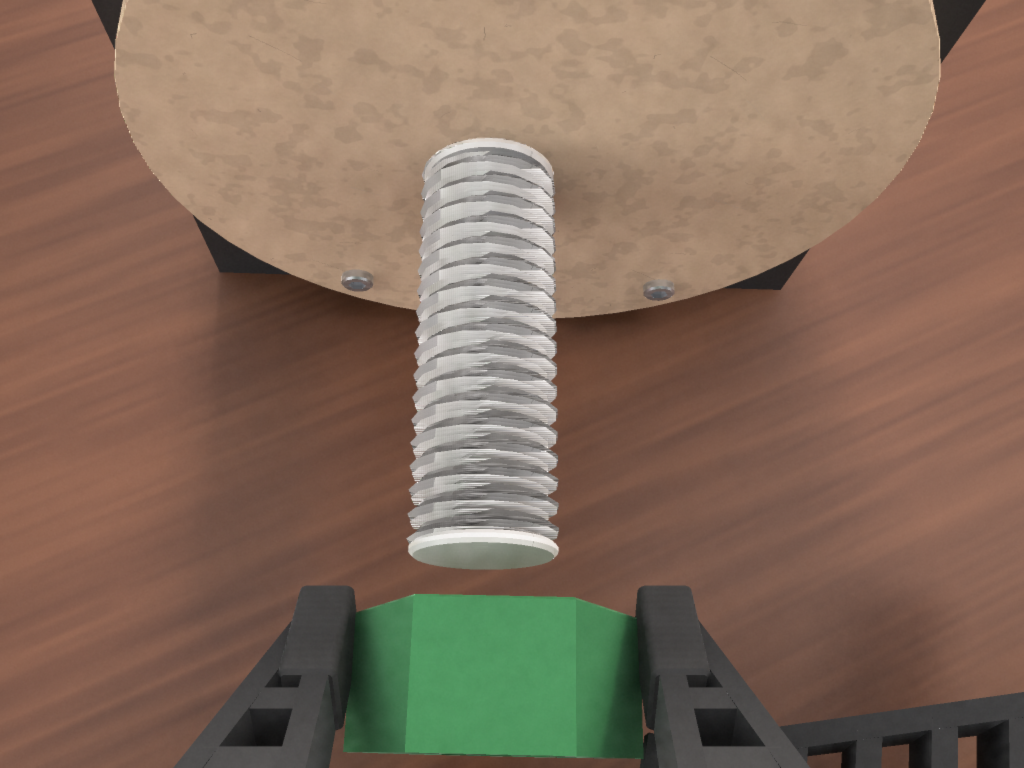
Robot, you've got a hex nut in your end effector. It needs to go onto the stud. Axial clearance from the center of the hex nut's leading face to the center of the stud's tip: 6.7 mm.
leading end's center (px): [496, 614]
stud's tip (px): [483, 556]
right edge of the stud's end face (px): [554, 557]
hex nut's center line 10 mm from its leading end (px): [494, 695]
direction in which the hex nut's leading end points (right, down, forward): [0.02, -0.93, 0.36]
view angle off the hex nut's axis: 82°
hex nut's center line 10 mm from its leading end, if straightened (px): [496, 695]
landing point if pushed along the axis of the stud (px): [497, 563]
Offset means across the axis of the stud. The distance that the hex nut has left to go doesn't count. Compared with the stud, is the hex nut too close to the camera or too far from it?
Too far
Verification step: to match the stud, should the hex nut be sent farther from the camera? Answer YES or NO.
NO
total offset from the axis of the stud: 5 mm
